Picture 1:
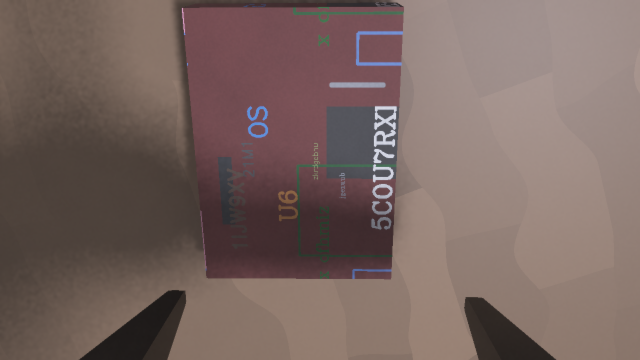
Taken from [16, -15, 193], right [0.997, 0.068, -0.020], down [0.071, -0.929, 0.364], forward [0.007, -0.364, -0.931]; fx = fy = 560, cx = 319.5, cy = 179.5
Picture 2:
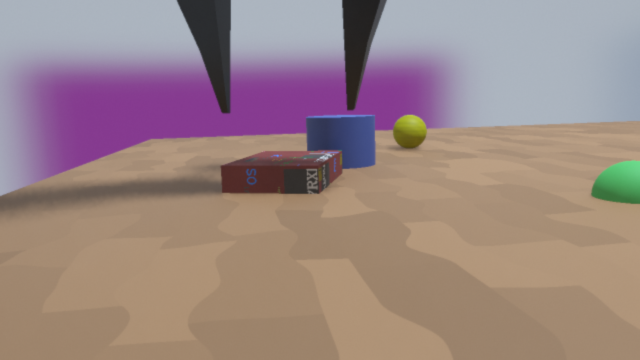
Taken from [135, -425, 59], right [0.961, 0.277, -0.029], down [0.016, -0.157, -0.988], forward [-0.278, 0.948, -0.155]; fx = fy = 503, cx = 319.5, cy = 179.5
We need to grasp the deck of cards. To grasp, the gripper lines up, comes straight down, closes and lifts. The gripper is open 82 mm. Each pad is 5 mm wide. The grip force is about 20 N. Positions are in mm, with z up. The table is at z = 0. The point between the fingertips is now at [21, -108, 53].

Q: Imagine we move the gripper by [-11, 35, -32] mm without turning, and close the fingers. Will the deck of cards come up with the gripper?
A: No.

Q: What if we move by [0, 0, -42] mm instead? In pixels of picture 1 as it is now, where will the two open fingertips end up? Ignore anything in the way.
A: [213, 231] and [439, 236]

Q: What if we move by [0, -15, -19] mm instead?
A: [200, 302] and [444, 308]

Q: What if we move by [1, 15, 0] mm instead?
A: [186, 251] and [475, 257]

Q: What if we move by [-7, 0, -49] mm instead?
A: [198, 222] and [417, 226]
